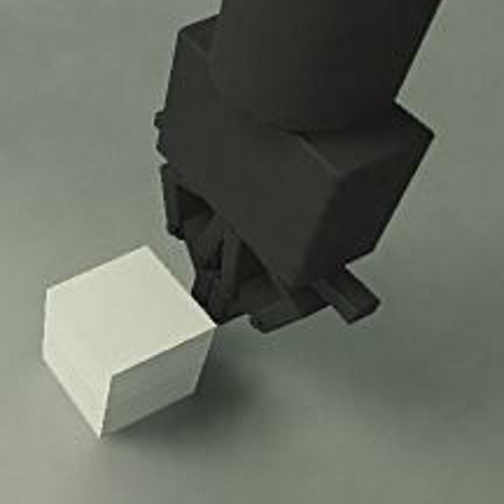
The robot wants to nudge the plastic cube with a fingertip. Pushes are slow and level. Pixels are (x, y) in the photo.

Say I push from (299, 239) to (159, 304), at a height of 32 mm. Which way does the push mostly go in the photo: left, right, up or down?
left

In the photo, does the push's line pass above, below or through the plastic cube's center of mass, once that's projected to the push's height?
Through it

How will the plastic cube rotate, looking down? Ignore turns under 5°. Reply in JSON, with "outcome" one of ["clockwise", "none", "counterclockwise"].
{"outcome": "none"}
